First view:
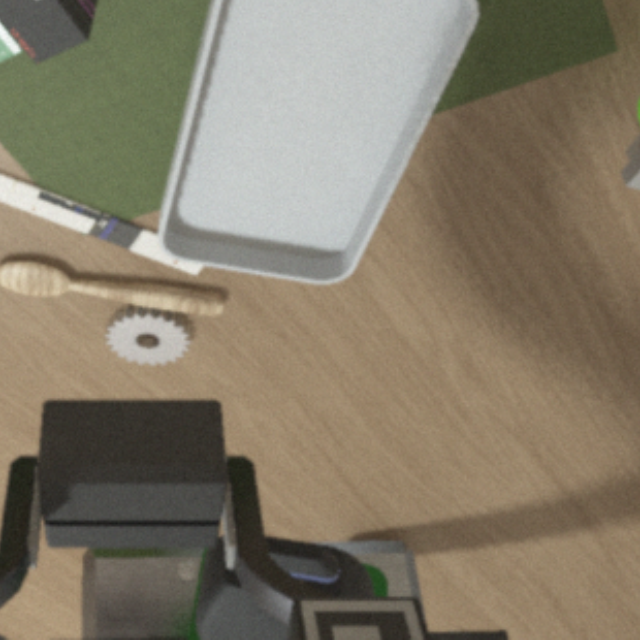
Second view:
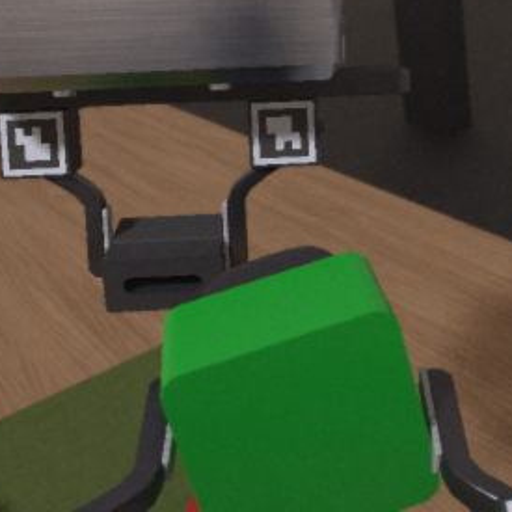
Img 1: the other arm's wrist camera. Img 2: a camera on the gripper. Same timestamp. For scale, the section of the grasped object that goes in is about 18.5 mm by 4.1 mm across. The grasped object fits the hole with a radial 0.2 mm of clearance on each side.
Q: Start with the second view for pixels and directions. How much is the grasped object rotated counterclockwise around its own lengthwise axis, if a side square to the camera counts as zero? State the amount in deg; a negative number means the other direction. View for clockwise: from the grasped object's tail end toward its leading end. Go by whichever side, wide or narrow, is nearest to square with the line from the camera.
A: 4

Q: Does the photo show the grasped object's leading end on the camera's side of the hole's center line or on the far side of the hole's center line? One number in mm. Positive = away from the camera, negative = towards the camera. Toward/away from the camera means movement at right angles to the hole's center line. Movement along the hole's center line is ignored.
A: -11

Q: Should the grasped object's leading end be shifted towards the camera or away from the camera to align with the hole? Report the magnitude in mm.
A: 11 mm away

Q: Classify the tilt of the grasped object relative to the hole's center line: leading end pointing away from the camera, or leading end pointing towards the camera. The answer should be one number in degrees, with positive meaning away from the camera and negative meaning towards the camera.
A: 4

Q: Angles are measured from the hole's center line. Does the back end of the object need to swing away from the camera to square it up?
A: Yes

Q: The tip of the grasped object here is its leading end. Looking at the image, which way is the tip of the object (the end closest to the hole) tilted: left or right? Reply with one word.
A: left

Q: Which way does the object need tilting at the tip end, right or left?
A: Right

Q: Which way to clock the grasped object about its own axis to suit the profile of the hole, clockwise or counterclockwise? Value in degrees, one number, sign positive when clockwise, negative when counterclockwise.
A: 13

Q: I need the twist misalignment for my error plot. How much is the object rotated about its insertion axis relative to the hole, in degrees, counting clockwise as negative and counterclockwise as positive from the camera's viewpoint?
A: 13°

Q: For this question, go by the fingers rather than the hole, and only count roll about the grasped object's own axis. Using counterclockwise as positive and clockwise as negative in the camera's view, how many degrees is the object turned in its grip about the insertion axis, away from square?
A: +14°

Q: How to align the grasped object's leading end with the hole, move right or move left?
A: left

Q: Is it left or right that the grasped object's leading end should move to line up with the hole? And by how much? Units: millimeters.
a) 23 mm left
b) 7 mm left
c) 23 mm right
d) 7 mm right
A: a
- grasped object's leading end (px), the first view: (282, 546)
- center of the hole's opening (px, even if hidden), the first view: (132, 506)
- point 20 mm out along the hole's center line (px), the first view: (132, 556)
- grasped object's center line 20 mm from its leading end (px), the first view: (284, 598)
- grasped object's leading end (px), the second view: (266, 261)
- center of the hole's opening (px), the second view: (163, 284)
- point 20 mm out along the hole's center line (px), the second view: (149, 335)
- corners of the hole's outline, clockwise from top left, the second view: (123, 278), (201, 274), (203, 290), (125, 294)
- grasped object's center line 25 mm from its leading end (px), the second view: (279, 317)
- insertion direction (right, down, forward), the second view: [-0.04, -0.28, 0.96]
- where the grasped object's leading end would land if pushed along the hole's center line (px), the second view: (267, 257)
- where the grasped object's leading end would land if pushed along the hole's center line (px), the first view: (283, 541)
